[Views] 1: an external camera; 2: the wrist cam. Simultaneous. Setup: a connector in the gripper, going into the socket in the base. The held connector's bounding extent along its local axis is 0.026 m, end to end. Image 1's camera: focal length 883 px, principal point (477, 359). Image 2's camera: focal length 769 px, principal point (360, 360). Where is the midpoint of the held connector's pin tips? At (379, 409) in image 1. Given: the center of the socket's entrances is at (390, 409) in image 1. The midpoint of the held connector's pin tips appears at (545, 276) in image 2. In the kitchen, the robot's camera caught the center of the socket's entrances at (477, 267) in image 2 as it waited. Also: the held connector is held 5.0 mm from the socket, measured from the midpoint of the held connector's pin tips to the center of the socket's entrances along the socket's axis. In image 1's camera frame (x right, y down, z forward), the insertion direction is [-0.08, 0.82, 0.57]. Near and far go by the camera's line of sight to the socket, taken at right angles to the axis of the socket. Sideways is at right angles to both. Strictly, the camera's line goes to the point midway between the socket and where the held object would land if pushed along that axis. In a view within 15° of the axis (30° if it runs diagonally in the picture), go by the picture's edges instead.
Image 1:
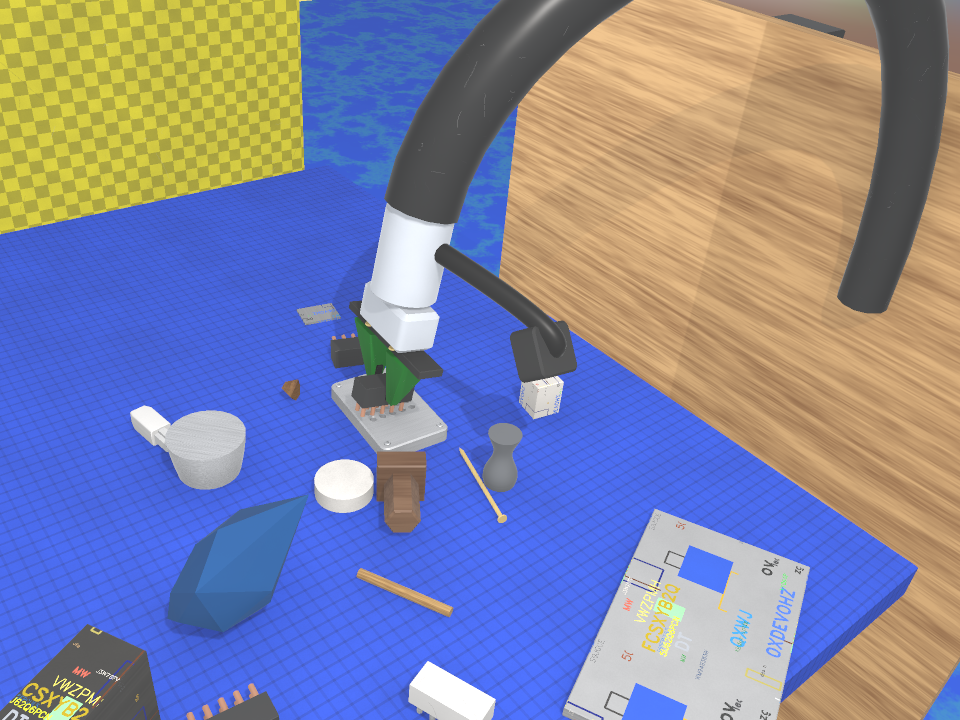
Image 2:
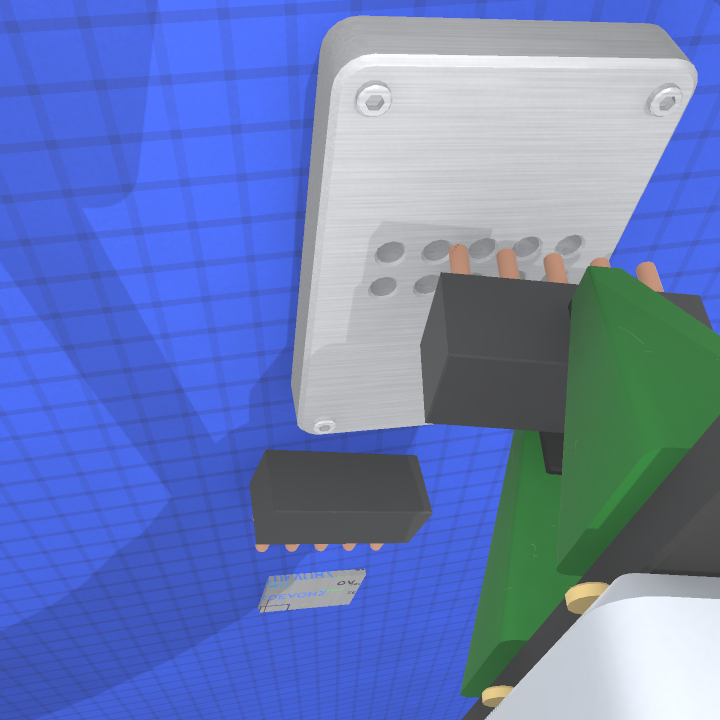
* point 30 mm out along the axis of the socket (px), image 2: (533, 408)
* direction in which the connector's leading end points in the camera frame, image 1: [-0.23, 0.86, 0.46]

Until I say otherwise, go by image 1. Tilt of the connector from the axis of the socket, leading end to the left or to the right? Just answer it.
left

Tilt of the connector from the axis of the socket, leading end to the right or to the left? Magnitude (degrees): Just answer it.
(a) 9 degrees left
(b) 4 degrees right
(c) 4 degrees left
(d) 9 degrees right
a
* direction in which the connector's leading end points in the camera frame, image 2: [0.00, -0.78, 0.63]
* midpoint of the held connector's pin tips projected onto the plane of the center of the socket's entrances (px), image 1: (379, 415)
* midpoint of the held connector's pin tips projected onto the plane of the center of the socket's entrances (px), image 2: (535, 256)
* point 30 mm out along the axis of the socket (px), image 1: (391, 376)

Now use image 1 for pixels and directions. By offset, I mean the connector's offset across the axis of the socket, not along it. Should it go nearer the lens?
No

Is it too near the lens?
Yes

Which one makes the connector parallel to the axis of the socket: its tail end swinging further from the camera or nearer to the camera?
nearer

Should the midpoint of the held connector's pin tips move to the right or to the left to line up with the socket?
right

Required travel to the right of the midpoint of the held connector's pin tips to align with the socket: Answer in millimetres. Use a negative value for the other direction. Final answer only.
8
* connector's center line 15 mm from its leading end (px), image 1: (382, 392)
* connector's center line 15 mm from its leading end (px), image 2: (559, 344)

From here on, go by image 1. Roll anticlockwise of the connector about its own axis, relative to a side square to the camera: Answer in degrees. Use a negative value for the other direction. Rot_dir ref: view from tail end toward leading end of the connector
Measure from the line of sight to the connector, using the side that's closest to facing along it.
35
